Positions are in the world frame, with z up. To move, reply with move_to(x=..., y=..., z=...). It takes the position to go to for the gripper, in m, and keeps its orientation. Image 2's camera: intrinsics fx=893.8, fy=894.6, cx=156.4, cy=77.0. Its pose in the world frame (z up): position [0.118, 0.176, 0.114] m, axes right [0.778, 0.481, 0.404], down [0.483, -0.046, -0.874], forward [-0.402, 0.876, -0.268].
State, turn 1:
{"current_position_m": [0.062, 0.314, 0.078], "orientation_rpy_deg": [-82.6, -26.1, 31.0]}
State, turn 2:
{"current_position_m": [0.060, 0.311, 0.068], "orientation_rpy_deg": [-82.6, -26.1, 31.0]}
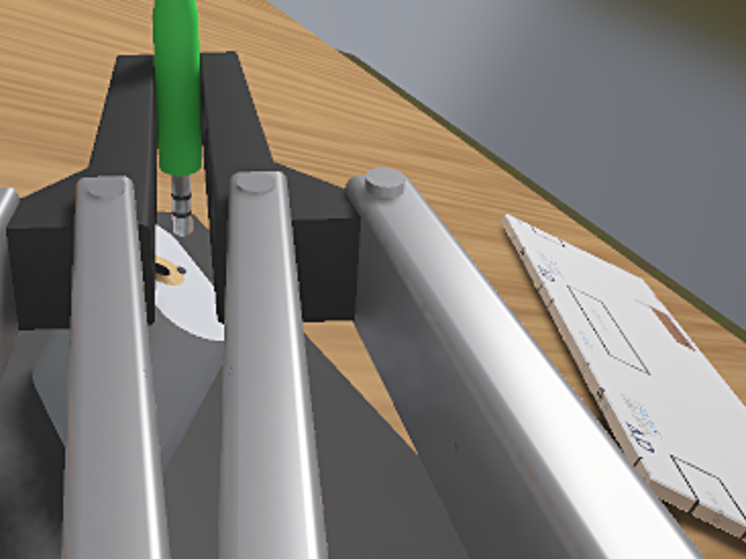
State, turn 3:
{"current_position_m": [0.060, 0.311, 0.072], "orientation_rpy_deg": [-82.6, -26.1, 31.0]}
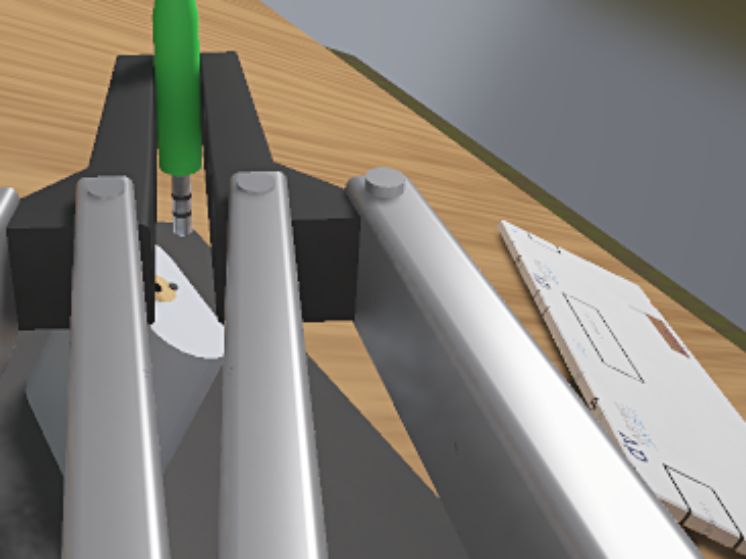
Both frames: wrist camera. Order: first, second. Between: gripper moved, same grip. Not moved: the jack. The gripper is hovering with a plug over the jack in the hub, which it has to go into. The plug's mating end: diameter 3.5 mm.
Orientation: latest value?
[-82.6, -26.1, 31.0]

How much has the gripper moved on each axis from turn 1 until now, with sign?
[-0.002, -0.003, -0.006]
